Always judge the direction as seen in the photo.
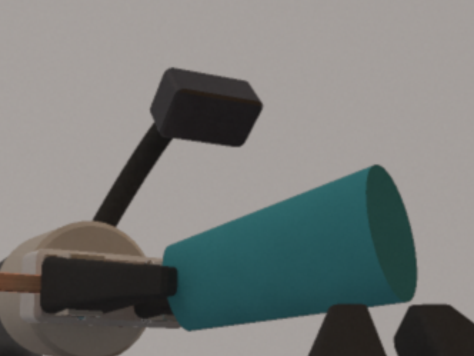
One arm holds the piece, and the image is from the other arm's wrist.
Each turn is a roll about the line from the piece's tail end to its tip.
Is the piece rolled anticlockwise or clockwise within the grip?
anticlockwise
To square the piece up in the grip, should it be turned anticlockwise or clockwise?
clockwise
